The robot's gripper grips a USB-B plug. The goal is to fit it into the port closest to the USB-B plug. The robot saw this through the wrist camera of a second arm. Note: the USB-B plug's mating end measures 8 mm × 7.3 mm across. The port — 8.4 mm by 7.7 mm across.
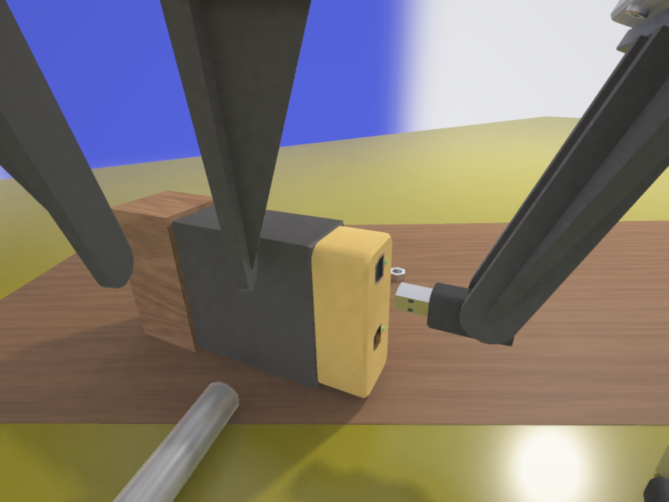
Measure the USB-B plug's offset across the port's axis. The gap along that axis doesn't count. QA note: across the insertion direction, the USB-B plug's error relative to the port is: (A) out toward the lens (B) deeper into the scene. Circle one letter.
B
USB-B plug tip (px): [397, 296]
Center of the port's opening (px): [379, 269]
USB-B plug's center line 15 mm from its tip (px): [440, 306]
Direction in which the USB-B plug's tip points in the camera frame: [-0.90, -0.16, 0.41]
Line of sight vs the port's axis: 73°
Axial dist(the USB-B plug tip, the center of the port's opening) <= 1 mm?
No
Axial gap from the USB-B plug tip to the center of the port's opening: 7.4 mm
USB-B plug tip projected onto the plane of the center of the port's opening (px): [377, 292]
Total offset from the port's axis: 8.6 mm
